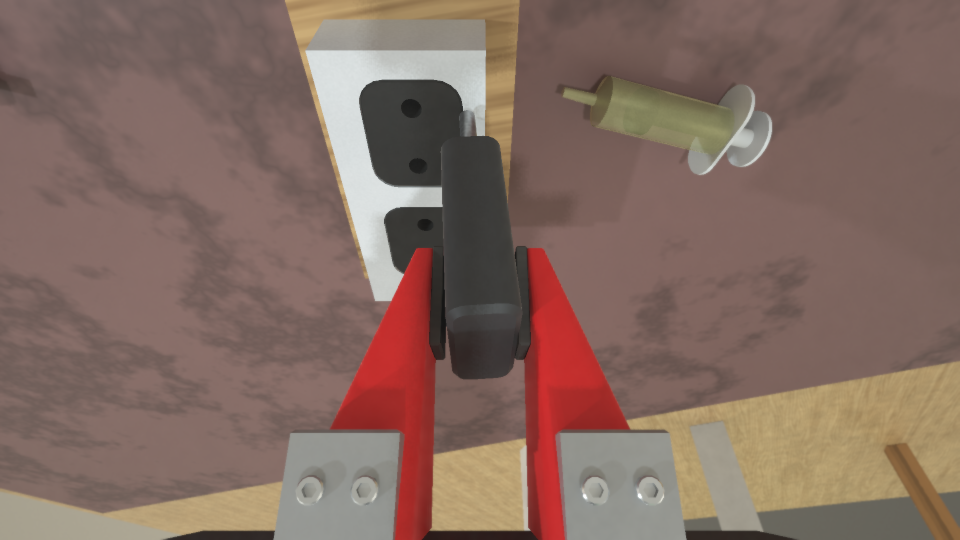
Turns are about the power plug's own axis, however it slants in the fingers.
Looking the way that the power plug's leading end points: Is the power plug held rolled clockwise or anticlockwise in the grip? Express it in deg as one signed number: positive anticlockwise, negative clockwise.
-0.3
